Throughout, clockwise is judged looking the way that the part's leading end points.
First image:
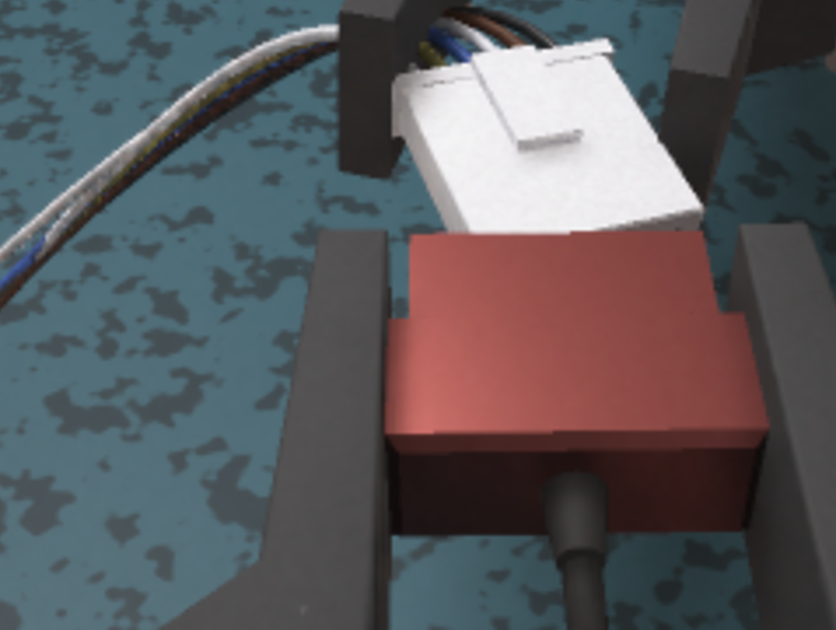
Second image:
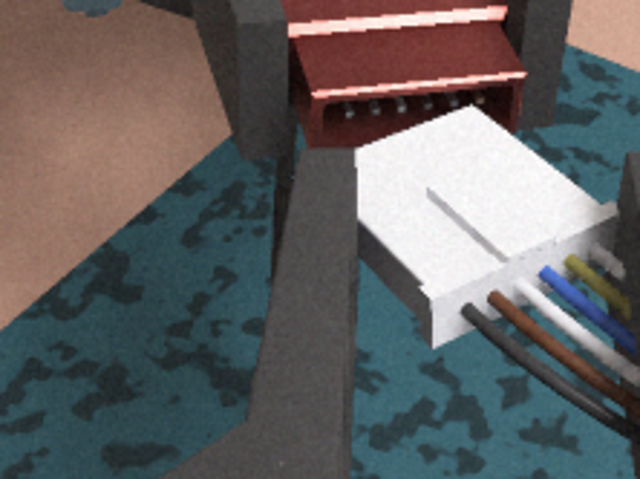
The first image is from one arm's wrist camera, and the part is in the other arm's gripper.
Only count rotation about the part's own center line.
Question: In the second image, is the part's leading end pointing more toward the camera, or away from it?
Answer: away
